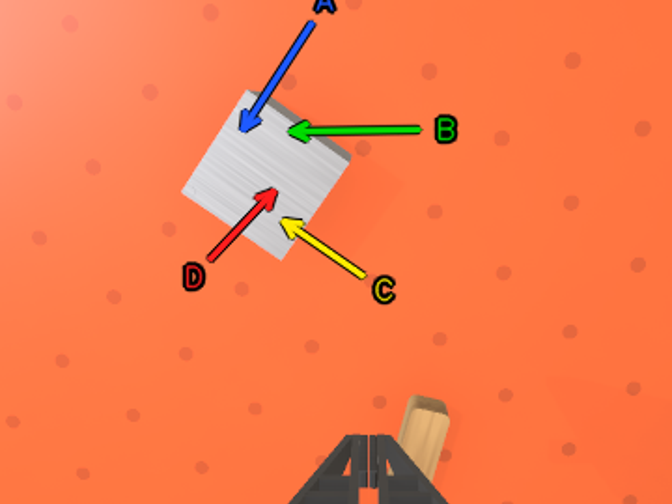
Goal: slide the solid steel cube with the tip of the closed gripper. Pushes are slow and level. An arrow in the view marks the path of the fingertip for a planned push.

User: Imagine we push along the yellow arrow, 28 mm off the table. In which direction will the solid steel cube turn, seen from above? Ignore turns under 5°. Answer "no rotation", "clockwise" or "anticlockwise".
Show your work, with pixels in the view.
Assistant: The push goes from (362, 275) to (284, 221).
In the view, it goes mostly left.
The center of mass is at (272, 172).
The push's line passes below the center of mass.
Pushing left, below the center of mass, turns it clockwise.
Answer: clockwise
